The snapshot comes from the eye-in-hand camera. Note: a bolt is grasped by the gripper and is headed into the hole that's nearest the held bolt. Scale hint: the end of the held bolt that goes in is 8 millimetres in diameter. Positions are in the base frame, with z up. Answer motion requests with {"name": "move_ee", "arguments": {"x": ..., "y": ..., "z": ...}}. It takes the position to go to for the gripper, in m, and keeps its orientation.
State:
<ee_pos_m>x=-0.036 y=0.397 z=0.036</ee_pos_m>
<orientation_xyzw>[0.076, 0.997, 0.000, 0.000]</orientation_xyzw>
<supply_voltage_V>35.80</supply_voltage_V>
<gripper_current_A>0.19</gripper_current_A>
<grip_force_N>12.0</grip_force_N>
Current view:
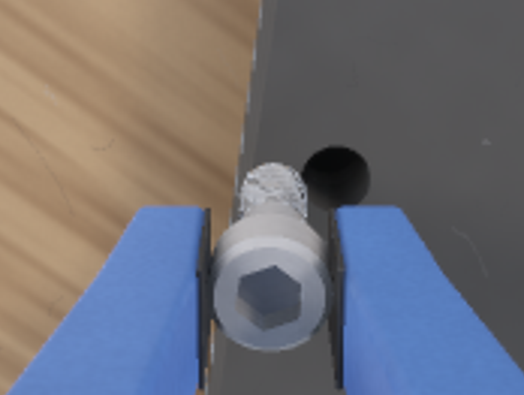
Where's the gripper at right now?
x=-0.036 y=0.397 z=0.036
